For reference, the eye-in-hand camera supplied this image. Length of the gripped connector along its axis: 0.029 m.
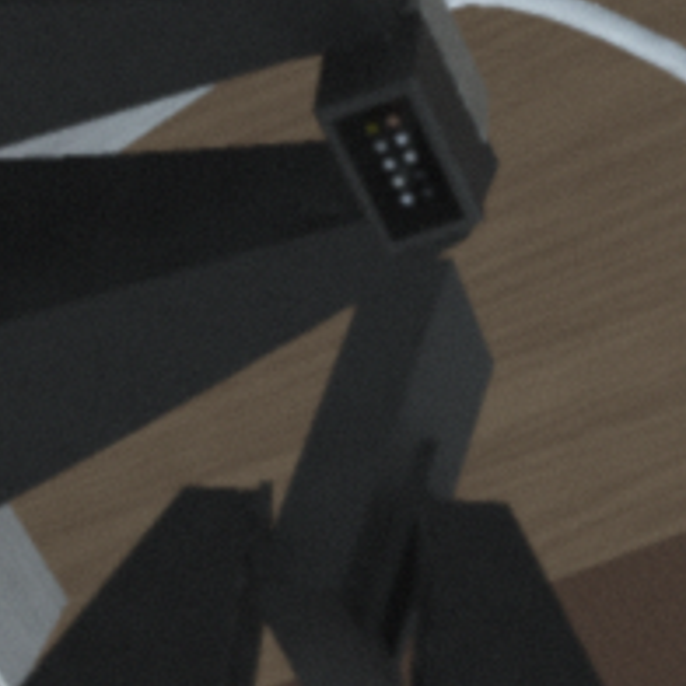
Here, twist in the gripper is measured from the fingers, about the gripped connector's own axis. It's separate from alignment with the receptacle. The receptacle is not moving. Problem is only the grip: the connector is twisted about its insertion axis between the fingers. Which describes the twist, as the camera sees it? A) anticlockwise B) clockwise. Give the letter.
A

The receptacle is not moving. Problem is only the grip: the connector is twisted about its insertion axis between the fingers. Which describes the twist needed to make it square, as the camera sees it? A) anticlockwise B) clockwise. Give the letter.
B

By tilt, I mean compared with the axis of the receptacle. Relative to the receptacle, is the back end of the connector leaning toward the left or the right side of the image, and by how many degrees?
Toward the left side, 12 degrees

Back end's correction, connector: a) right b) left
a

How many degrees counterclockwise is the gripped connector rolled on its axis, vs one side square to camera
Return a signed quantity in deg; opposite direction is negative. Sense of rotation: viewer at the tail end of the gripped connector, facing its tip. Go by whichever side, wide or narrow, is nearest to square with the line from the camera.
27

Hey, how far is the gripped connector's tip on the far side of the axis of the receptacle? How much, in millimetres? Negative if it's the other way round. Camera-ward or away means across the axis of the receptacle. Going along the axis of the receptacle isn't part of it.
-2.2

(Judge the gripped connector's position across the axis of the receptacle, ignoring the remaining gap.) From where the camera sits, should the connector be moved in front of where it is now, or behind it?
behind

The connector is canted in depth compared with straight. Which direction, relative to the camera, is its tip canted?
Toward the camera

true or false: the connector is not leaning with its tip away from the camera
true

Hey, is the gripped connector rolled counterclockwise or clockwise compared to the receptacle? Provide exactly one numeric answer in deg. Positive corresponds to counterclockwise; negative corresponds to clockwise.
-10

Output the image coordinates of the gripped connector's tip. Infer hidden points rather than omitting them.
(436,307)

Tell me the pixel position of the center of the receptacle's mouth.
(399,169)

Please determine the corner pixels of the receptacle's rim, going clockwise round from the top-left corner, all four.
(330,120), (406,94), (466,217), (392,243)

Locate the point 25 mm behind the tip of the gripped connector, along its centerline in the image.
(339,591)

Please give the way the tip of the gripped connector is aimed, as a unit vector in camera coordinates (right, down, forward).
[0.23, -0.64, 0.73]

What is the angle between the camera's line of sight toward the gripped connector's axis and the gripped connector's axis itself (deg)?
55°

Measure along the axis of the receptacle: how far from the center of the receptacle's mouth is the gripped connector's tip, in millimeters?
22.7 mm

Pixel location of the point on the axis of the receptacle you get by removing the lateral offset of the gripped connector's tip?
(383,327)

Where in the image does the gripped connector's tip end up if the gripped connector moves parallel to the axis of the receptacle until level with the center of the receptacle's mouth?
(446,151)
